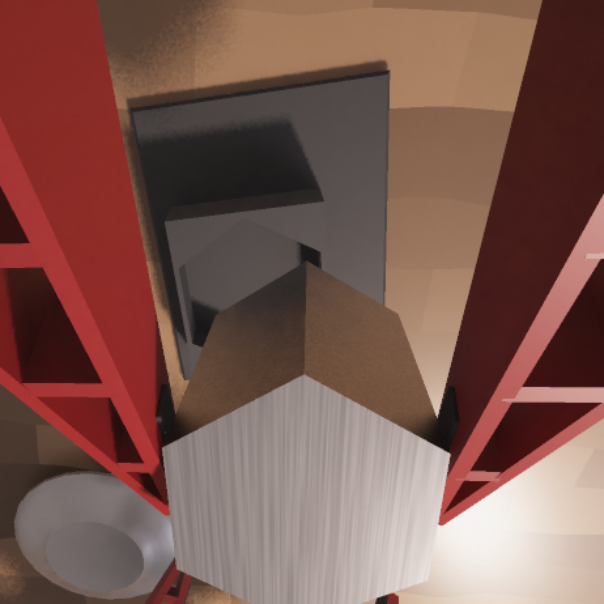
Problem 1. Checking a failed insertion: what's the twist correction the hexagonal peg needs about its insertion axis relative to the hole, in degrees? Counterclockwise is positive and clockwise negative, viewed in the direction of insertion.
5°
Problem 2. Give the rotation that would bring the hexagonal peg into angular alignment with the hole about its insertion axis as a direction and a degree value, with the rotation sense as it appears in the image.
anticlockwise 5 deg
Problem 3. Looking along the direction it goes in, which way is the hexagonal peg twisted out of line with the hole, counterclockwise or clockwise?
It's twisted 5° clockwise out of line.
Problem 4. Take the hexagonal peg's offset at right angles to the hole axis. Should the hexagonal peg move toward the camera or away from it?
away
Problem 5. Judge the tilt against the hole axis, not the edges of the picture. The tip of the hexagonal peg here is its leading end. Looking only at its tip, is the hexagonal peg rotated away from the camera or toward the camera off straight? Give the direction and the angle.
Away from the camera, 4°
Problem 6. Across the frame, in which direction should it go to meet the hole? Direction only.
left
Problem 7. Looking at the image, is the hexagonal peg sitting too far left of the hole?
No
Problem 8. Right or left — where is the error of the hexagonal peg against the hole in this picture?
Right
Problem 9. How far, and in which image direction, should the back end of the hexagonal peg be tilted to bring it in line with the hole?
4° to the right
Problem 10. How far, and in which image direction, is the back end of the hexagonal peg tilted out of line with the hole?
4° to the left
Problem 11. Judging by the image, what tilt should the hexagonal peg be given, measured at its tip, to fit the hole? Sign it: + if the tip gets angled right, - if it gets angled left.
-4°
